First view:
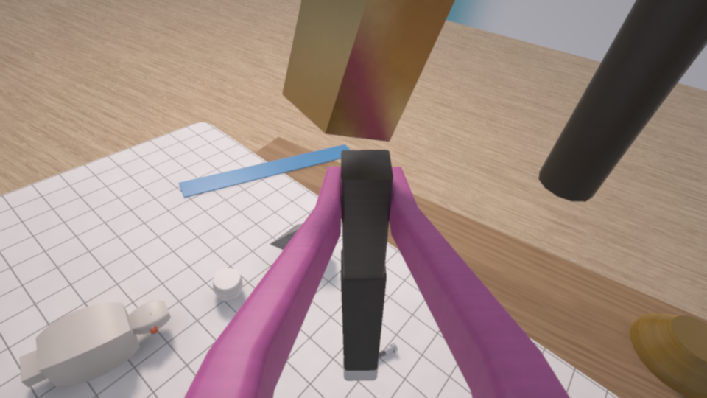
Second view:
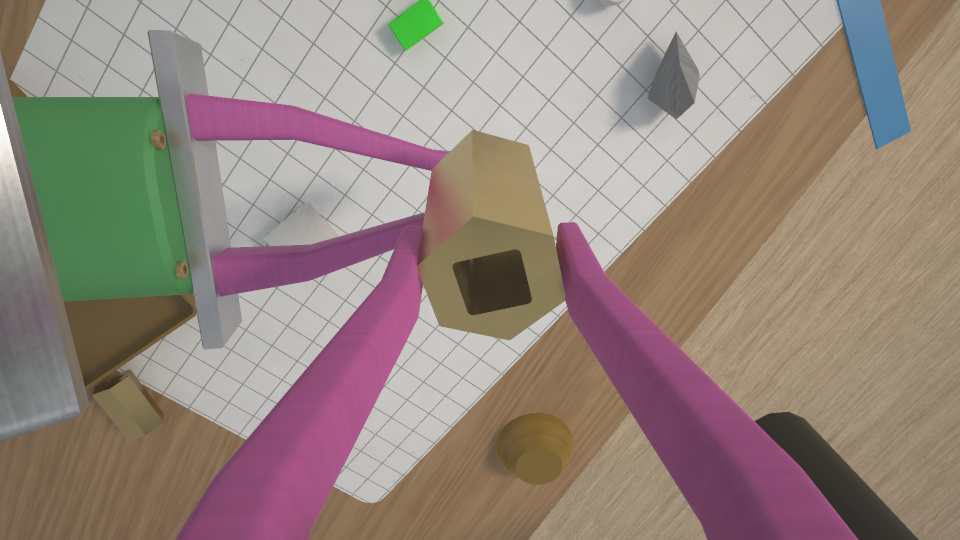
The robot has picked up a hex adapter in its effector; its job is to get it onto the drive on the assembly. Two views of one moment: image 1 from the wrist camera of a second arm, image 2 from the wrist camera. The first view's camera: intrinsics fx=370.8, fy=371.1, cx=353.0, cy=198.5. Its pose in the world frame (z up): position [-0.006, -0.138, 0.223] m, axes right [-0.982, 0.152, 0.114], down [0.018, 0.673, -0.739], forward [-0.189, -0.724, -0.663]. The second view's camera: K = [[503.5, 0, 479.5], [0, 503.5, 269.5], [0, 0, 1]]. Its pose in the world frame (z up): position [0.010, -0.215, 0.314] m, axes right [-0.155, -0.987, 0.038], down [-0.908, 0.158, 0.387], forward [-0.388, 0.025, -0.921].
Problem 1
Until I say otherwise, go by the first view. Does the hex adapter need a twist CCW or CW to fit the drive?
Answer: It needs a 13.7° twist CW.
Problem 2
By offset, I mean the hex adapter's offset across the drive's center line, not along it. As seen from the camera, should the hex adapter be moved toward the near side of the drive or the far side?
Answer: near
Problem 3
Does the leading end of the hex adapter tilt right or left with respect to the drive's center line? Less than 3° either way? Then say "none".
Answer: left
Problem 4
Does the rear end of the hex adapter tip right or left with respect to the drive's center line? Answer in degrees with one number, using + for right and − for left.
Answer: 17.7
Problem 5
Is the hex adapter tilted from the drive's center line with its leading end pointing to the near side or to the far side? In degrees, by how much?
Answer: far side, 1.5°
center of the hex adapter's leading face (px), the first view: (344, 105)
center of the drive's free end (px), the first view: (366, 164)
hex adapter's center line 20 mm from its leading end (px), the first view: (373, 20)
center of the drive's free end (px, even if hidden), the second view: (467, 195)
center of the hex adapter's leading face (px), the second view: (486, 182)
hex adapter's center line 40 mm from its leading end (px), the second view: (491, 264)
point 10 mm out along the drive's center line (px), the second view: (467, 200)
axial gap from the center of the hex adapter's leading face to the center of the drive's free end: 13 mm
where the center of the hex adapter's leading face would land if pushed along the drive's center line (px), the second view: (484, 177)
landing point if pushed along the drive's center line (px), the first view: (345, 152)
